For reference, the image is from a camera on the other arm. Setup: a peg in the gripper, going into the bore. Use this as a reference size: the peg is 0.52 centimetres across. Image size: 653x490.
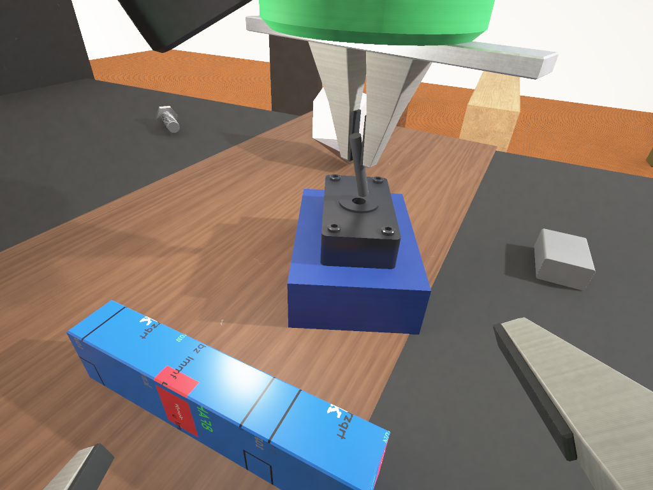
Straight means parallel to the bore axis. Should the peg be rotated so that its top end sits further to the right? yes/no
yes
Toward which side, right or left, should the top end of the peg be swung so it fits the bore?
right
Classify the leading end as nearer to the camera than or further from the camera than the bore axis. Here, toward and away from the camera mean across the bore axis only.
further
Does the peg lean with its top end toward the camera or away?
toward
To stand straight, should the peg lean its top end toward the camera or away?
away
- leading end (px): (363, 193)
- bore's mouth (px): (358, 200)
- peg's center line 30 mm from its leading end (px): (355, 139)
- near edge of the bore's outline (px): (358, 204)
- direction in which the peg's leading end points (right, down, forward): [0.18, 0.72, 0.67]
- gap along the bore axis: 3 mm
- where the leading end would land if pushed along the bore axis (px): (362, 198)
